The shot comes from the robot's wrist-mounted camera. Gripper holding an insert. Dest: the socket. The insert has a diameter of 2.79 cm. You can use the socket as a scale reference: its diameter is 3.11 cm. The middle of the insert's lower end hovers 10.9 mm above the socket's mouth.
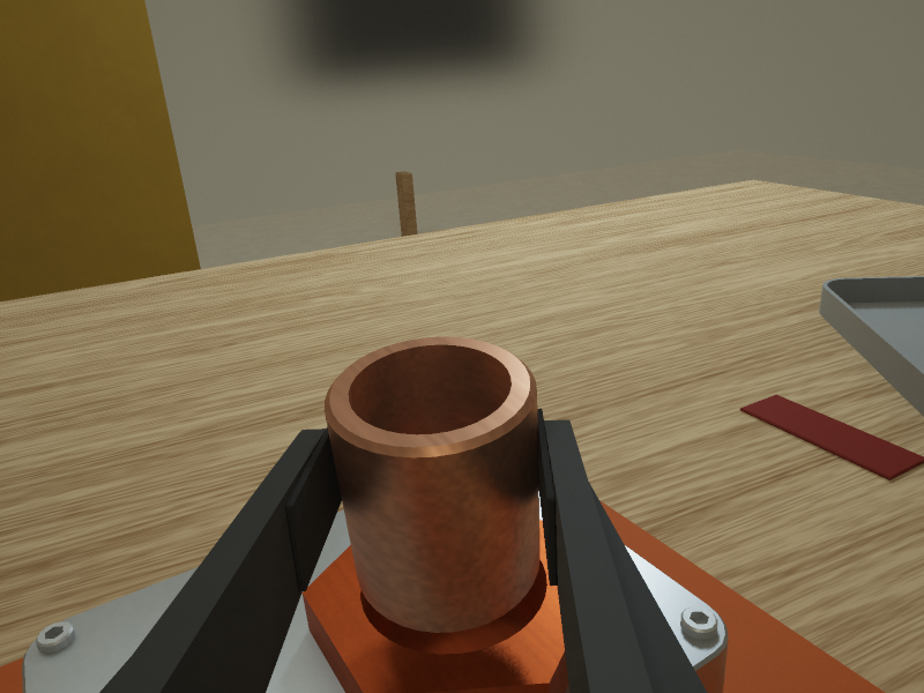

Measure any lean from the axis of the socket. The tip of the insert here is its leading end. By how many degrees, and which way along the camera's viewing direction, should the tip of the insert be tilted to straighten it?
7.4° toward the camera
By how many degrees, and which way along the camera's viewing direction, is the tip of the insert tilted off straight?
7.4° away from the camera
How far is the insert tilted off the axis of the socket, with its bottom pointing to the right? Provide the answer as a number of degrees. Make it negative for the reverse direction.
0.8
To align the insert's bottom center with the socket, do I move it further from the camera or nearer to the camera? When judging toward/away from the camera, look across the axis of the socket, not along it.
further
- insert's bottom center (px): (448, 554)
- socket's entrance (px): (453, 580)
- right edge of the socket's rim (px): (545, 571)
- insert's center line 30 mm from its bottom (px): (430, 389)
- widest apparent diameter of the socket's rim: 187 px
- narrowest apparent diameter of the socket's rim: 128 px
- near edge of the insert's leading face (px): (454, 631)
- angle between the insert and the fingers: 79.1°
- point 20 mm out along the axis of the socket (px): (444, 478)
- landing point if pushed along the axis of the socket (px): (453, 610)
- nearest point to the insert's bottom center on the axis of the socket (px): (449, 527)
